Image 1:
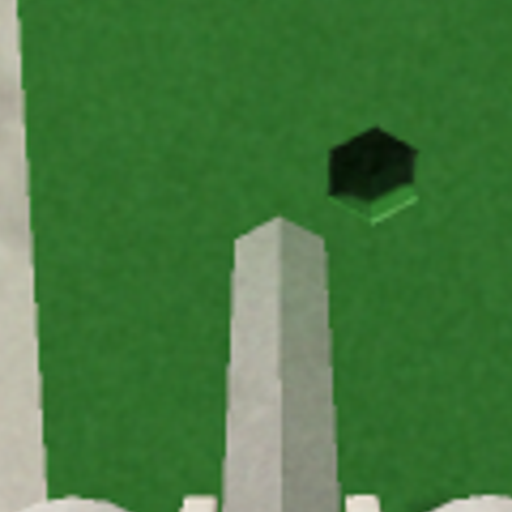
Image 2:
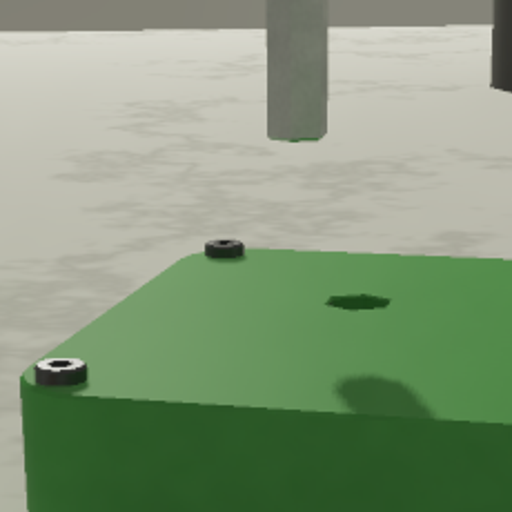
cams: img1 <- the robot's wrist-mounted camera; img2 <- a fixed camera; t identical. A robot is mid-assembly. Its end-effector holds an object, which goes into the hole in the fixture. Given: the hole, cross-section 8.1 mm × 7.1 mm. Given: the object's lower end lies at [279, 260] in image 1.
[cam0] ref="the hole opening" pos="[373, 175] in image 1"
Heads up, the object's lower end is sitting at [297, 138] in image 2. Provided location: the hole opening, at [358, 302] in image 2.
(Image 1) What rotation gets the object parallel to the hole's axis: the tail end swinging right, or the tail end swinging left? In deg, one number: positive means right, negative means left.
0

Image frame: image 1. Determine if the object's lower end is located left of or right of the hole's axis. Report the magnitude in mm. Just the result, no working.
Left, 8 mm

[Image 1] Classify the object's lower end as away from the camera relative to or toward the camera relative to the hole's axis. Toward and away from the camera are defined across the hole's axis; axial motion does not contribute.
Toward

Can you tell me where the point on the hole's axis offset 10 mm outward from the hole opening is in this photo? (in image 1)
[379, 224]

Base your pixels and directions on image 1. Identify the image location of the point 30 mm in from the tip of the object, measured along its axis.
[281, 475]

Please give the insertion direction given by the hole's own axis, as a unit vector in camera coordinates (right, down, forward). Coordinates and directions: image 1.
[-0.02, -0.50, 0.86]

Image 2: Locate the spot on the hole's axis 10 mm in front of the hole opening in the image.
[359, 219]

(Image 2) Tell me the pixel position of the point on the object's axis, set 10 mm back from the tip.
[297, 51]

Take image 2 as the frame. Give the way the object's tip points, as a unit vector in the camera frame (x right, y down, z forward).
[0.01, 0.93, 0.36]

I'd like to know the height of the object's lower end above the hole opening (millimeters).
19 mm

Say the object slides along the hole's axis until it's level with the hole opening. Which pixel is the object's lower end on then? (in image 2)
[296, 297]

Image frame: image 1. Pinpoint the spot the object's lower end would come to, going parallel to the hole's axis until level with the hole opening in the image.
[279, 162]

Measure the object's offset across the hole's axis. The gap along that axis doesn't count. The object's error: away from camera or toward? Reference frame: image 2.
Away from the camera.

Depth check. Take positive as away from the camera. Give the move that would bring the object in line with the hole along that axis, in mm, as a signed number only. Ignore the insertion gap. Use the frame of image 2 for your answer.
-3
